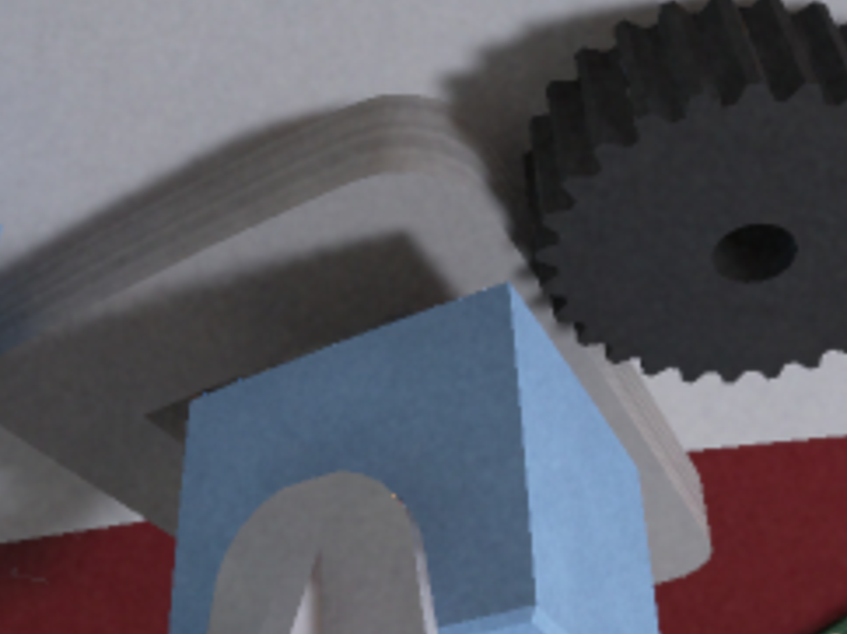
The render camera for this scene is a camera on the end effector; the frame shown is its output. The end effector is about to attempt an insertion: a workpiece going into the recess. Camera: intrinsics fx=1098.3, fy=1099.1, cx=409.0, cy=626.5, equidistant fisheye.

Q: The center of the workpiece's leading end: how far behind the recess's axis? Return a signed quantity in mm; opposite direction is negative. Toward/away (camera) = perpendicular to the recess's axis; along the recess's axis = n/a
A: -17.4
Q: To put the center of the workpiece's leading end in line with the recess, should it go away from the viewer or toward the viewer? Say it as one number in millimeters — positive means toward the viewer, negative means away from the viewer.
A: -17.4
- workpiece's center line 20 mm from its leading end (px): [430, 576]
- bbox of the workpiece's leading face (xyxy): [202, 282, 627, 532]
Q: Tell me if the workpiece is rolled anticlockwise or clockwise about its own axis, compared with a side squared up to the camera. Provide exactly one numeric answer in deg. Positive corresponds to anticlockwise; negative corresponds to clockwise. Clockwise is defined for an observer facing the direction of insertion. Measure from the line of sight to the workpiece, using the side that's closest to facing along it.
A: +27
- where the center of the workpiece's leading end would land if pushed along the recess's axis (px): [423, 363]
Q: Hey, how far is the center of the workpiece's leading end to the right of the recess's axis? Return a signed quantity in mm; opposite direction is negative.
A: +9.4
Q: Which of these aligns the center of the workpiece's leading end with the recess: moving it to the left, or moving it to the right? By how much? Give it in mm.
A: left, 9.4 mm
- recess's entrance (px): [352, 441]
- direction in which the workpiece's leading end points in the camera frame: [-0.02, -0.91, 0.41]
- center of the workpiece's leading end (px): [425, 427]
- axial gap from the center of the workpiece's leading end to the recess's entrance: 9.7 mm
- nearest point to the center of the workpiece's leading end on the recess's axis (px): [351, 502]
